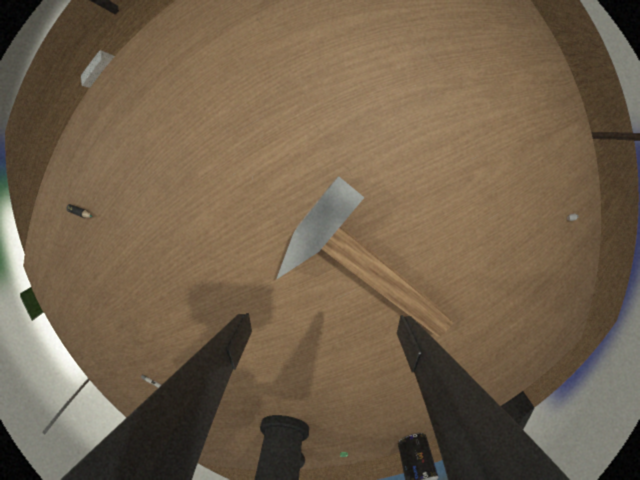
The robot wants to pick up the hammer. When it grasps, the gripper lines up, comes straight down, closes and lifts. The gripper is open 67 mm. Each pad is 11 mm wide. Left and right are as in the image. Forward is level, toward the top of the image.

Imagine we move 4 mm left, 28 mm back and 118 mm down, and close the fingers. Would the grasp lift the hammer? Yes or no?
No
